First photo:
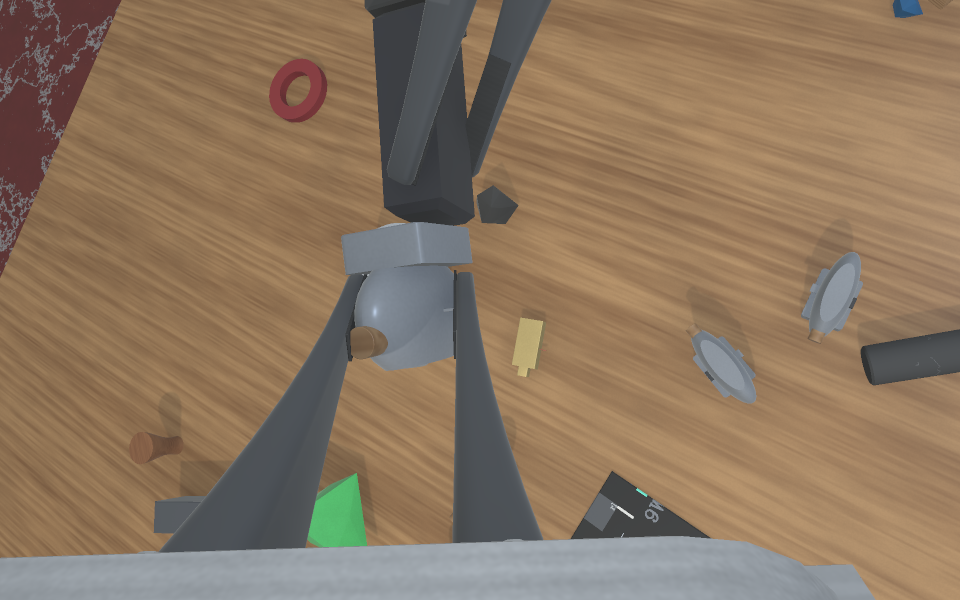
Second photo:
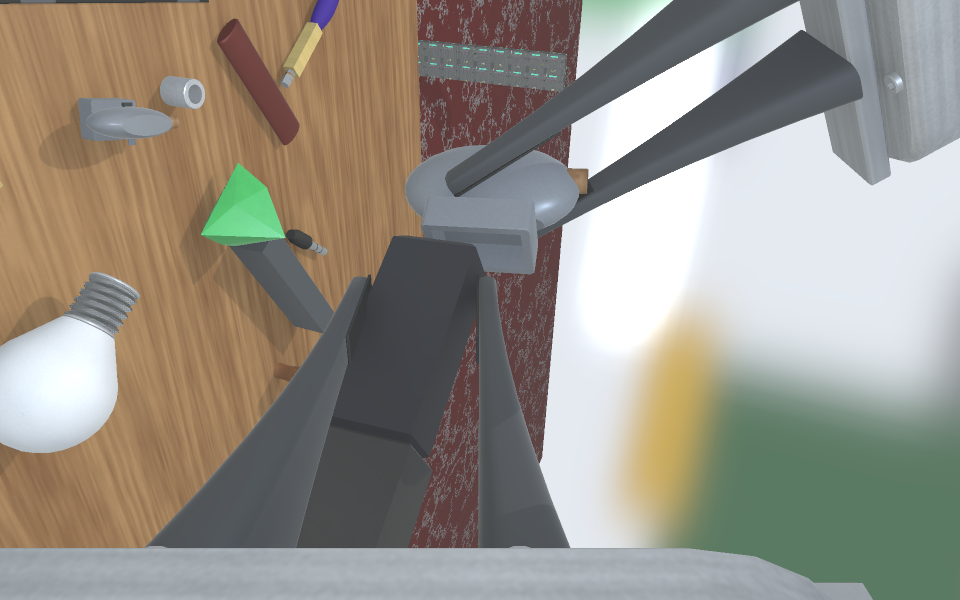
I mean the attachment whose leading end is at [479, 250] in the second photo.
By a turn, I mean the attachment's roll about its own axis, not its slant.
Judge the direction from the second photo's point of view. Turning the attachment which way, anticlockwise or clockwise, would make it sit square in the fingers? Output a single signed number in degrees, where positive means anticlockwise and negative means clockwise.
24

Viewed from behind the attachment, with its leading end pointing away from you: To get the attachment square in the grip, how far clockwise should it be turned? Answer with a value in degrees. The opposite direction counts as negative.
24

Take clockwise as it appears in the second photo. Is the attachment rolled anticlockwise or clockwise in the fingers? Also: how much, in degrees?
24° clockwise
